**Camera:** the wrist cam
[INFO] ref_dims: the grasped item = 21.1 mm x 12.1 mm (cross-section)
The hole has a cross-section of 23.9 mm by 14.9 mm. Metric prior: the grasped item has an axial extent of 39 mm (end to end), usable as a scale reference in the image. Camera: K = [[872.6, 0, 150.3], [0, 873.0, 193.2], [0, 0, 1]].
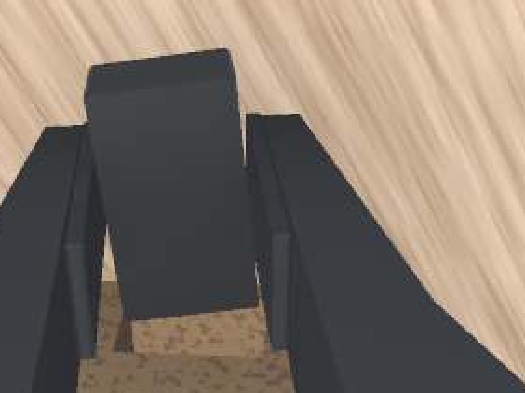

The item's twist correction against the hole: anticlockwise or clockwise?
The twist correction is clockwise.

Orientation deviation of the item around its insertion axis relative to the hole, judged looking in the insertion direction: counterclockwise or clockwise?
counterclockwise

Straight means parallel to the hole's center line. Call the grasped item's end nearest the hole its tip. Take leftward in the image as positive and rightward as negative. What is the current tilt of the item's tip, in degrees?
-3.5°

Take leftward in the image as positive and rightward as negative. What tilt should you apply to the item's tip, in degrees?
3.5°

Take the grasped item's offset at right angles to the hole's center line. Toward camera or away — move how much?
0.9 mm toward the camera.

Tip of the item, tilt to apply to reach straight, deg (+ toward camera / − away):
-2.0°

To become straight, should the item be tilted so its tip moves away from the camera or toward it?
It should be tilted so its tip moves away from the camera.
